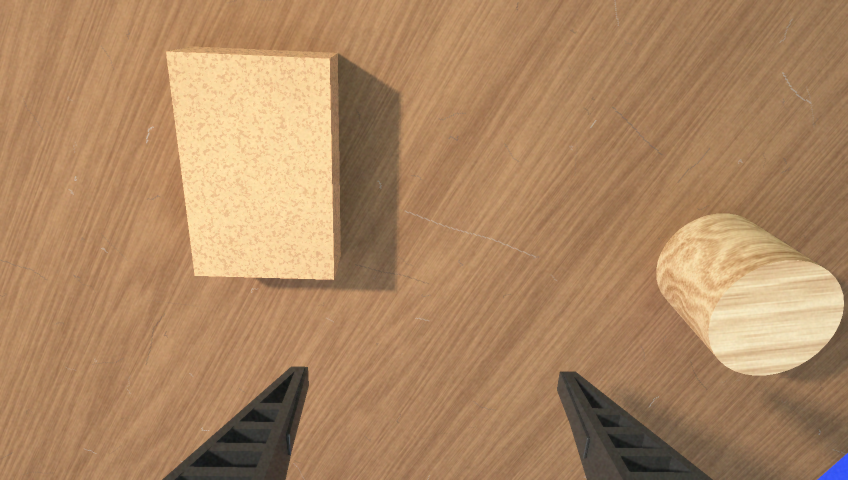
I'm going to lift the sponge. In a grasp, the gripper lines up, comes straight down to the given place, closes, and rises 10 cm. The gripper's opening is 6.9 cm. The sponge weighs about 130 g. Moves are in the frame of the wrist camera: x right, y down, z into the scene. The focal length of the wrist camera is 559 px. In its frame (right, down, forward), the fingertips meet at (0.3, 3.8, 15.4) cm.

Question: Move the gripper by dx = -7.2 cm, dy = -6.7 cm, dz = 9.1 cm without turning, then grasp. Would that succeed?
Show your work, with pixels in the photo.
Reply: Open fingertips: (185, 171) and (344, 176)
Their height above the table: 1.4 cm
Way in: clear.
The fingers overlap it by 1.3 cm from their tips.
Width at the pads: 6.1 cm
Once gripped, the pads press on it head-on.
Weight: about 130 g
Center of mass: (264, 166), 0.3 cm horizontally from the middle of where it's gripped
The pads can hold that.
Answer: Yes
